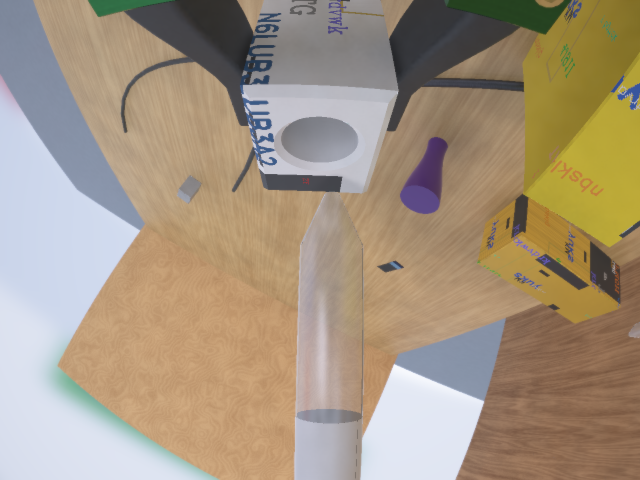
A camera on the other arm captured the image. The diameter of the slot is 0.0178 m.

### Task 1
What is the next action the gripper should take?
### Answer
Tilt the grasped sample tube's back end 3° to the near side, pivoting on its tip. Move the grasped sample tube 3.2 mm left and 10.1 mm to the near side. Then guide it straight in.

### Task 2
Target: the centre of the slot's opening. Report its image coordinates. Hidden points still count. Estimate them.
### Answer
[319, 146]

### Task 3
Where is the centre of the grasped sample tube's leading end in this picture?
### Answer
[332, 194]

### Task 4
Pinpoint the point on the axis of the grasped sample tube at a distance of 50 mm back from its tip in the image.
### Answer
[329, 409]

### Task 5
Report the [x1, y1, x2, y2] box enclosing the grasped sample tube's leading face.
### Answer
[324, 191, 339, 197]

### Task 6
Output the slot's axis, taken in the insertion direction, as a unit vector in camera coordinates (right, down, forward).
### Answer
[0.03, -0.94, 0.35]

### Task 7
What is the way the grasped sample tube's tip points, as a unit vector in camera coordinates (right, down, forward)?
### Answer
[0.02, -0.95, 0.30]

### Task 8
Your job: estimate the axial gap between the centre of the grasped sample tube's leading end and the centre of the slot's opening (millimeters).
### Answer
7.0 mm

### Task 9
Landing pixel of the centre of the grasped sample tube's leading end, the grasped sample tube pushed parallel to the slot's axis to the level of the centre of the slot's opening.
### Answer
[332, 170]

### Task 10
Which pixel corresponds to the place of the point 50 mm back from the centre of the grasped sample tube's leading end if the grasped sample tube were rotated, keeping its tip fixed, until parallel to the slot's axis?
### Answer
[327, 411]

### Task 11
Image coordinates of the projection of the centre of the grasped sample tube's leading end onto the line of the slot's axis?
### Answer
[318, 172]

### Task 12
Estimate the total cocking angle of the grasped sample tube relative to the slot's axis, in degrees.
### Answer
3°
